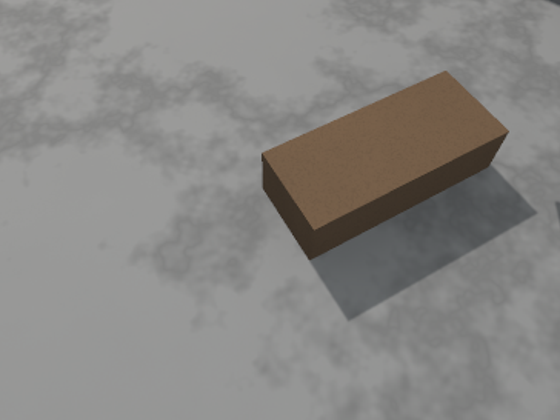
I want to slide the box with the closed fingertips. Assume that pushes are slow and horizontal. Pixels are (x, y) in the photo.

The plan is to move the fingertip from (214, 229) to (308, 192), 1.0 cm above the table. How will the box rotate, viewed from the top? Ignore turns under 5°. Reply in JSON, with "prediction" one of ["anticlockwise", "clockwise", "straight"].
{"prediction": "straight"}
